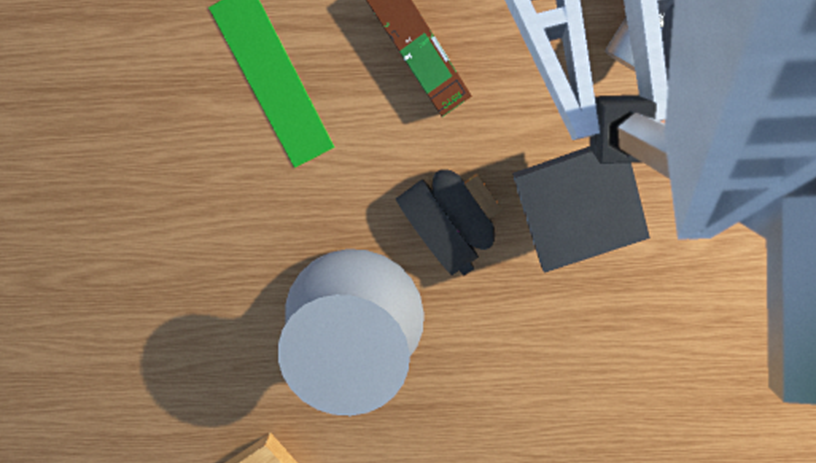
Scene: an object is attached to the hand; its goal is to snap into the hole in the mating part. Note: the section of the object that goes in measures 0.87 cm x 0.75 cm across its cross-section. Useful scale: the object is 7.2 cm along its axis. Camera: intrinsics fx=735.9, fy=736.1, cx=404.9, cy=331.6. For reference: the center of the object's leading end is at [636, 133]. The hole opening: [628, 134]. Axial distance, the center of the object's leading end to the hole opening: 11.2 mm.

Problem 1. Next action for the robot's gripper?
Tilt the object's back end 9 degrees to the left and 2 degrees toward the top of the picture, pivoting on its tip. Turn it 9 degrees clockwise, as seen from its back end. Shift the object 1.4 mm toward the bottom of the picture. Then slide it straight in.

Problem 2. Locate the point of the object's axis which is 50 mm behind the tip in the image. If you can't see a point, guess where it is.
[742, 188]

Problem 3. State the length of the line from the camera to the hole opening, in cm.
17.5 cm

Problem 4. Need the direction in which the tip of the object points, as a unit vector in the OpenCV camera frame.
[-0.02, -0.40, 0.91]

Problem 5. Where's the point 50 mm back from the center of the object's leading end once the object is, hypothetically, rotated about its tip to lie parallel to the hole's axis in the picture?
[687, 173]

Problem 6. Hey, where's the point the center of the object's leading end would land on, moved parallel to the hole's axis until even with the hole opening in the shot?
[629, 127]
